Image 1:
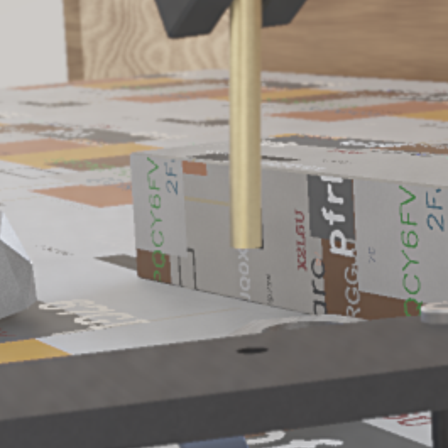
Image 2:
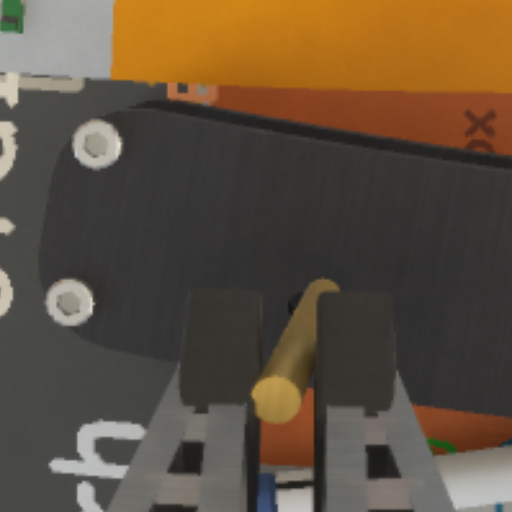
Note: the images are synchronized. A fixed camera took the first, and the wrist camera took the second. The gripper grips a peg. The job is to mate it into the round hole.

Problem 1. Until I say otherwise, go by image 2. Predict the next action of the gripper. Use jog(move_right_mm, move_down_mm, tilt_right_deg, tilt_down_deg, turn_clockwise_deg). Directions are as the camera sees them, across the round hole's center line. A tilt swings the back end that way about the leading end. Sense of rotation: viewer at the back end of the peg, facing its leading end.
jog(-2.8, 4.9, 3, 1, 0)
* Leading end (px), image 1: (245, 246)
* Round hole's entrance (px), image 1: (252, 350)
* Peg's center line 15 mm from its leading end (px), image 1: (245, 131)
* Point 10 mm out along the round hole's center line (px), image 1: (248, 276)
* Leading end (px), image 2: (323, 295)
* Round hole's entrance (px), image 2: (304, 307)
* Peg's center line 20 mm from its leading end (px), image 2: (307, 330)
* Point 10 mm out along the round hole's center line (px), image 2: (301, 324)
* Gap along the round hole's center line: 15 mm
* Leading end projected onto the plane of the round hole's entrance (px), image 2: (326, 272)
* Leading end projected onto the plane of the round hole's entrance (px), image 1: (251, 359)
